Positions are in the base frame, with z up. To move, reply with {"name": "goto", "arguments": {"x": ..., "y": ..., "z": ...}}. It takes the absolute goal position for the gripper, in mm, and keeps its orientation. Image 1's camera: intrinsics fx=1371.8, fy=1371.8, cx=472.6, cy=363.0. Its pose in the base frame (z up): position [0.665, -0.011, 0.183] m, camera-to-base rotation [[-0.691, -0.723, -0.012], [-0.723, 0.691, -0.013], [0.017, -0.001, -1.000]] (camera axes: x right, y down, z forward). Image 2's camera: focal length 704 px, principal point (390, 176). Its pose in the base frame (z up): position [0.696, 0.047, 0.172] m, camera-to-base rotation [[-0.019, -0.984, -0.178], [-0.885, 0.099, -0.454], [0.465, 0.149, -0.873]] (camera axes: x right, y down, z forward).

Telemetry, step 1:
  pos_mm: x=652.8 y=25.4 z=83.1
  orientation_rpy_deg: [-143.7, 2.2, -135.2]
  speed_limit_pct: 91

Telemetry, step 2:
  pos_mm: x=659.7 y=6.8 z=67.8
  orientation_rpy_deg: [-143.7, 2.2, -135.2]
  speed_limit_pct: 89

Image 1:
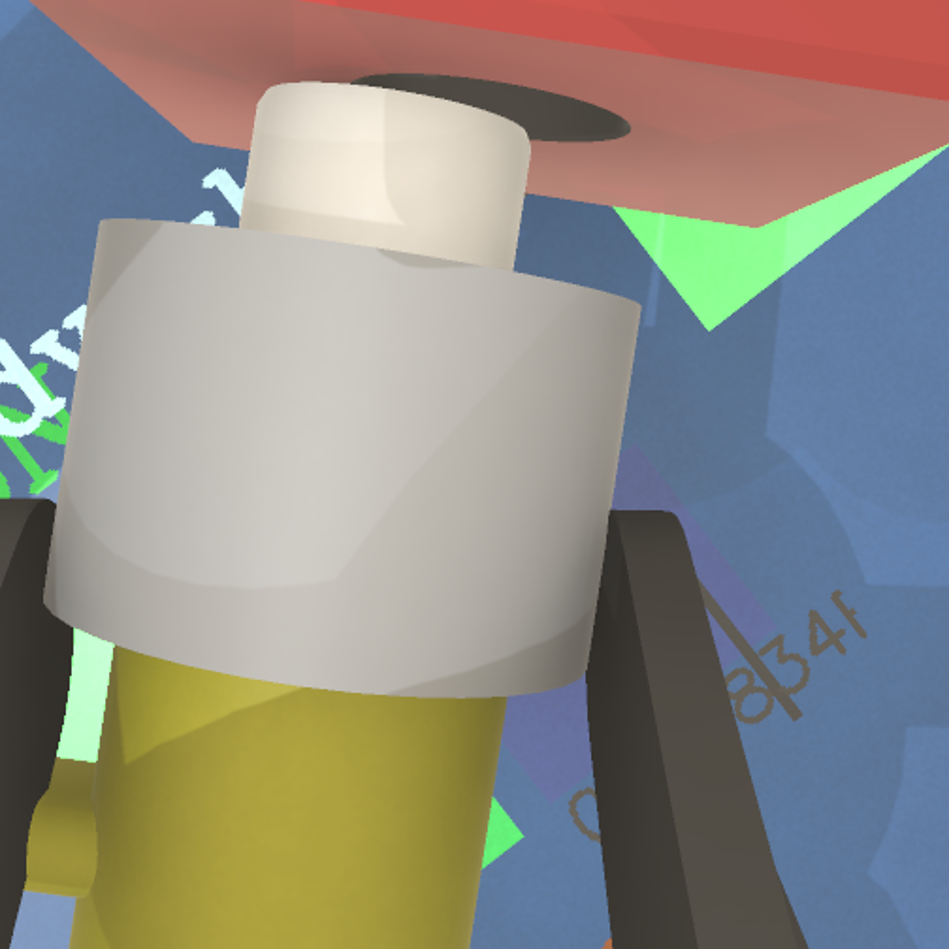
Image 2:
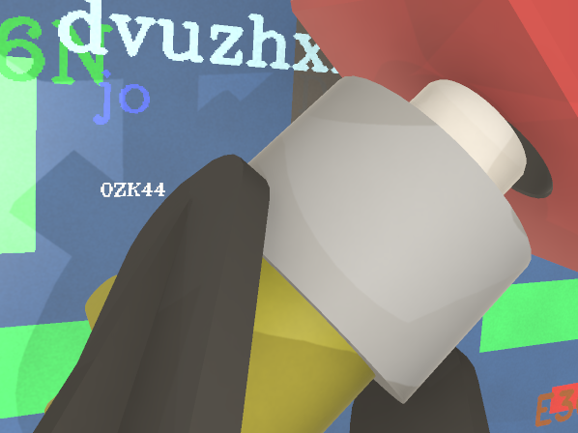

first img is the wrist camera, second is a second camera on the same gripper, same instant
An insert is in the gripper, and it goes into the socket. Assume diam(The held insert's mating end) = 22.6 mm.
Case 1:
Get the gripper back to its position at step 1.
{"name": "goto", "arguments": {"x": 652.8, "y": 25.4, "z": 83.1}}
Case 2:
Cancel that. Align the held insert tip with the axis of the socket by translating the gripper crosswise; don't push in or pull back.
{"name": "goto", "arguments": {"x": 653.8, "y": 2.2, "z": 66.2}}
